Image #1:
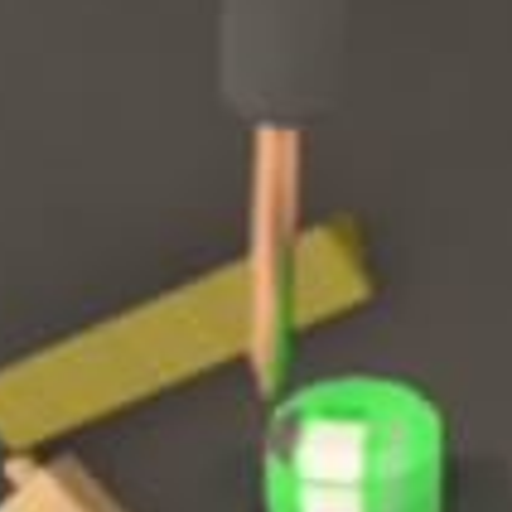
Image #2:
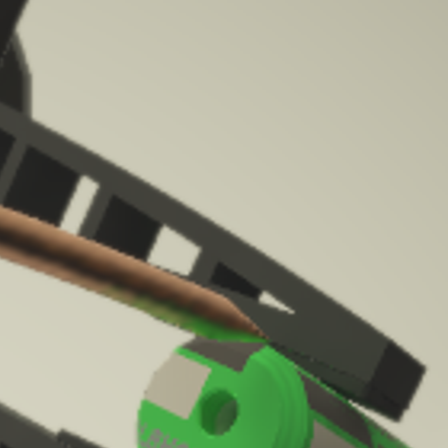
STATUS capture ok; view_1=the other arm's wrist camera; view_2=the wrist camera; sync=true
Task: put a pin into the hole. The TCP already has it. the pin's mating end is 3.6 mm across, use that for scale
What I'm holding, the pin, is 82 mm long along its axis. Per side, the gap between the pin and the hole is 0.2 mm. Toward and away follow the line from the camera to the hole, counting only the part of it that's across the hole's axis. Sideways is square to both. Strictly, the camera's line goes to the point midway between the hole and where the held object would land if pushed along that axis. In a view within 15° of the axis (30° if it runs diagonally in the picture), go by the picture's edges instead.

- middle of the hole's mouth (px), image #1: (346, 411)
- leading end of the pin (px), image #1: (268, 399)
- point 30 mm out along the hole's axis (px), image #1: (338, 75)
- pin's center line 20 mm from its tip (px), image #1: (275, 209)
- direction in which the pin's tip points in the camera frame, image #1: [-0.12, 0.76, 0.64]
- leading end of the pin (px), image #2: (266, 340)
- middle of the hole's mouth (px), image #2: (217, 412)
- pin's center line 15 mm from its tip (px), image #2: (119, 277)
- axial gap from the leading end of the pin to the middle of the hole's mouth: 0 mm
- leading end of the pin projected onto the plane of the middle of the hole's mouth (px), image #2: (267, 341)
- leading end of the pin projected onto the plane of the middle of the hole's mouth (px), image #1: (268, 401)
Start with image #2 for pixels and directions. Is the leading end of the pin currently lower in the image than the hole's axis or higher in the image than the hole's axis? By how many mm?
7 mm higher
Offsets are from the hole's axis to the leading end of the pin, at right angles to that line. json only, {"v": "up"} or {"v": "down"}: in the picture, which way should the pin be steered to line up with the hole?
{"v": "down"}
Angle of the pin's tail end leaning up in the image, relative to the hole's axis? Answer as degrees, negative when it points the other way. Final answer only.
-7
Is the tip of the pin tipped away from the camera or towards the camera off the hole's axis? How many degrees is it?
12 degrees towards
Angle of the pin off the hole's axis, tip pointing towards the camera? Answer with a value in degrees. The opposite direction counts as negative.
+12
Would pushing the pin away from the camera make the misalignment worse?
No
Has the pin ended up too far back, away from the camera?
No
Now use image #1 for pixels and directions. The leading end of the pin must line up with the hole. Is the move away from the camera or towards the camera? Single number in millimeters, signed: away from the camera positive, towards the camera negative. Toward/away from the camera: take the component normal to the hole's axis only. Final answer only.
-3
